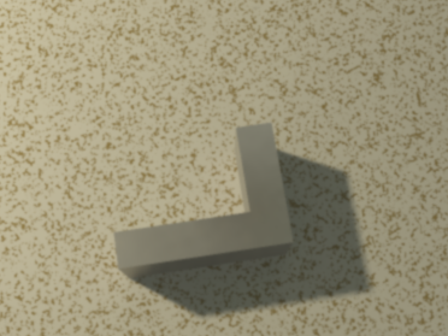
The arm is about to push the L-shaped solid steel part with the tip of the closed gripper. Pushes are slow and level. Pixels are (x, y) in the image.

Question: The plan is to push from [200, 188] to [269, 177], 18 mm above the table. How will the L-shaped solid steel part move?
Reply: It slides, and turns clockwise by about 15° (seen from above).
